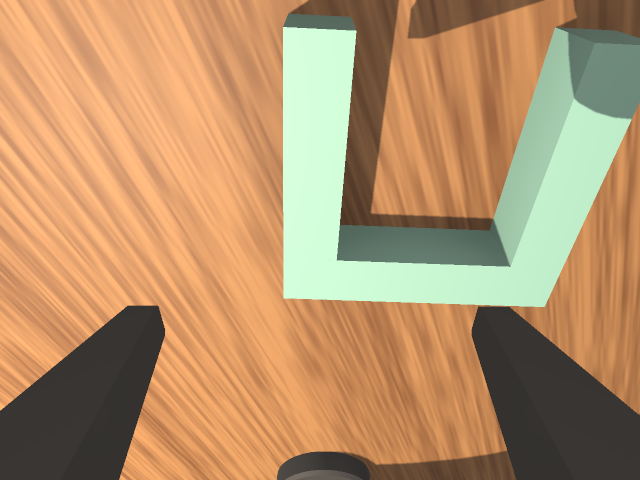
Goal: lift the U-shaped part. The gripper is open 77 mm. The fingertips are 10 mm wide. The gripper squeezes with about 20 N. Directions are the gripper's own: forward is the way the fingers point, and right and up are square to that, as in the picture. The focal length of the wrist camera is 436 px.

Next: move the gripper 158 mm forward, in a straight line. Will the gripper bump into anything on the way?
Yes.

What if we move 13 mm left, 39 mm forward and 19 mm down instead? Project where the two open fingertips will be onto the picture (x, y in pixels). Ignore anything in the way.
[169, 276] and [393, 276]

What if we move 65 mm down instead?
[202, 459] and [434, 459]

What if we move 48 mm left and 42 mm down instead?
[32, 418] and [288, 418]

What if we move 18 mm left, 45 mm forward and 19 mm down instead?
[158, 266] and [375, 266]
